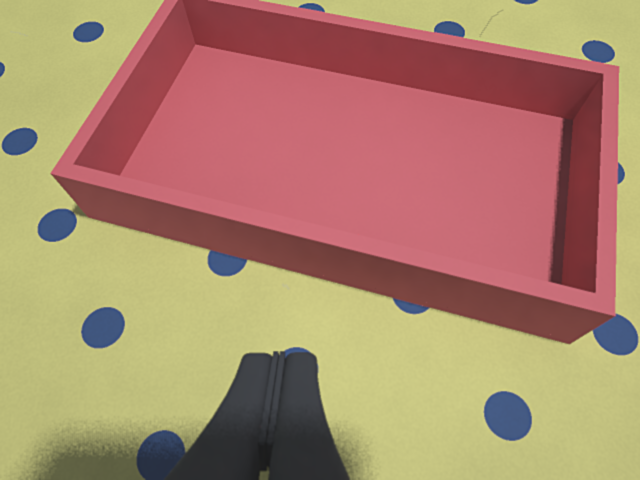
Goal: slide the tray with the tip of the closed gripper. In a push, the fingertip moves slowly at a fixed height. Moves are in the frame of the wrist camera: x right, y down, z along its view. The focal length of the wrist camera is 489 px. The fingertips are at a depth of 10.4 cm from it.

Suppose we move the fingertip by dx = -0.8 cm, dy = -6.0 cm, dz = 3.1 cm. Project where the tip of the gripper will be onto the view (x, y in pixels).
(258, 119)

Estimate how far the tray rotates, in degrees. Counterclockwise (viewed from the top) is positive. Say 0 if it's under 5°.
-25
